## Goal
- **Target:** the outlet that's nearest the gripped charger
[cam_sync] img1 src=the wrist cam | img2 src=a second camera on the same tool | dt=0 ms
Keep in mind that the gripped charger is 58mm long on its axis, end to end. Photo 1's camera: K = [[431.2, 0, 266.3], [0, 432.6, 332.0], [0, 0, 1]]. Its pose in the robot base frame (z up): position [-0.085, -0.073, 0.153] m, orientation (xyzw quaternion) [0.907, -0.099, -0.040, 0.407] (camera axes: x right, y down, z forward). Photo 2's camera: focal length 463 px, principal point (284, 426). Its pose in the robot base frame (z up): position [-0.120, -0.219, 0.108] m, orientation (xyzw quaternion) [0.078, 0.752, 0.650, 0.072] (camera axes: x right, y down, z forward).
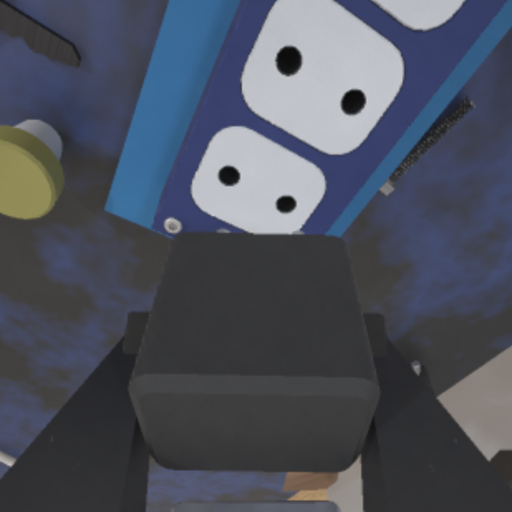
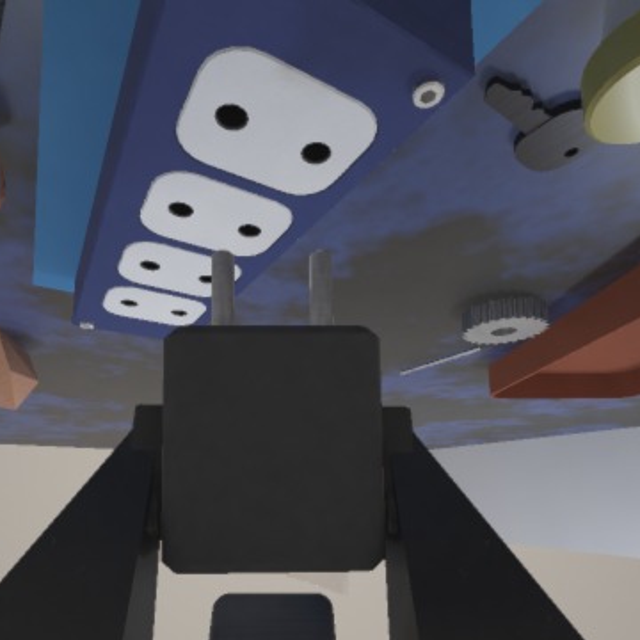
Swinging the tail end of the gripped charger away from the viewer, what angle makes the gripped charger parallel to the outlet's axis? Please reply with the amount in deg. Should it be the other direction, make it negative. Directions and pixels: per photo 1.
3

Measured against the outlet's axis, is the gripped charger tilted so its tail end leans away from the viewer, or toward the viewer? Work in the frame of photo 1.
Toward

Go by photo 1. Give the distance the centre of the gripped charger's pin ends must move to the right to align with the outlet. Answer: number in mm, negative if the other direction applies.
-0.6

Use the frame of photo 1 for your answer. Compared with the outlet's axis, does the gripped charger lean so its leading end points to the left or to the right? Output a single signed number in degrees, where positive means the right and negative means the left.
1

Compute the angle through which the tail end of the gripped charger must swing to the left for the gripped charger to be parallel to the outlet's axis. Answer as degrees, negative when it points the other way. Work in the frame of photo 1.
-1

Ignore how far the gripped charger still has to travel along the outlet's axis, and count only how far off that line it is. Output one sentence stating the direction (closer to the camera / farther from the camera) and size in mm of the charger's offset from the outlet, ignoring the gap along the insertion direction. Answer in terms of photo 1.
The charger is 1.4 mm closer to the camera.

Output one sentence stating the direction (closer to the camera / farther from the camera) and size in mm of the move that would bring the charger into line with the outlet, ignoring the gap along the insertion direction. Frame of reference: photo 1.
Move it 1.4 mm farther from the camera.

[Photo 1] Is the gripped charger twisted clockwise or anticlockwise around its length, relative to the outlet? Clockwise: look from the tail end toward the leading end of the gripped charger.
Anticlockwise

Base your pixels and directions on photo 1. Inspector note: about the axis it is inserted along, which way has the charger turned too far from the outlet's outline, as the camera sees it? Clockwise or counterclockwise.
counterclockwise
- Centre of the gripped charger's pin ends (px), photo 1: (260, 236)
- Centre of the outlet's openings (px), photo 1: (258, 190)
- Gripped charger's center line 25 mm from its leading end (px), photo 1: (258, 300)
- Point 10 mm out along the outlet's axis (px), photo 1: (258, 209)
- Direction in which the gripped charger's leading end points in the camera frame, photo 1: [0.01, -0.71, 0.71]
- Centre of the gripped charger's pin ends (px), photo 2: (271, 253)
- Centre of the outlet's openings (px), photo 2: (275, 136)
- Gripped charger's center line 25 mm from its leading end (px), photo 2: (272, 380)
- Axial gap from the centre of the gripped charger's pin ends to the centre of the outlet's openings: 24.2 mm
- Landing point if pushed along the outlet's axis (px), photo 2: (273, 141)
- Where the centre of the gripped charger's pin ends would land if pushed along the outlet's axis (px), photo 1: (260, 186)
